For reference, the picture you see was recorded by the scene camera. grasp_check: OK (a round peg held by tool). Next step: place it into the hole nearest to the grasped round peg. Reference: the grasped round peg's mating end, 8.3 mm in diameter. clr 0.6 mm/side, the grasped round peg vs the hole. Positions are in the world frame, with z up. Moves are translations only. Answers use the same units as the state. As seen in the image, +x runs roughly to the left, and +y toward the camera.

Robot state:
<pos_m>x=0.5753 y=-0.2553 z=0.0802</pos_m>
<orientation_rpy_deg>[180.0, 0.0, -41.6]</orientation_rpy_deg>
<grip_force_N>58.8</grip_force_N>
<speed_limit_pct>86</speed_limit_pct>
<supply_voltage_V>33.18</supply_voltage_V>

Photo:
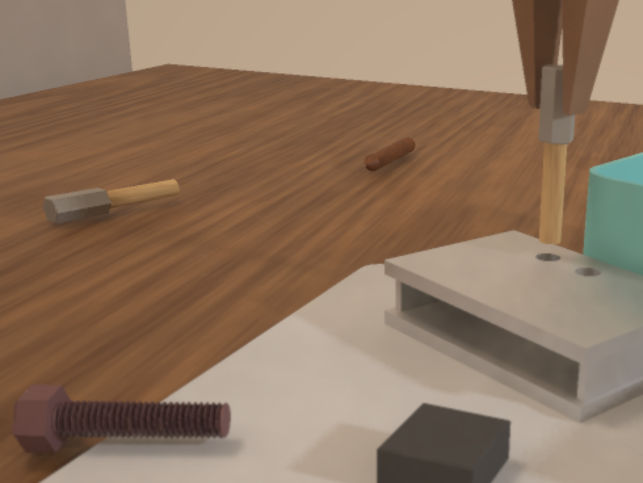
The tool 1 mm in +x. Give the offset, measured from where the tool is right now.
x=0.0010 y=0.0000 z=0.0000
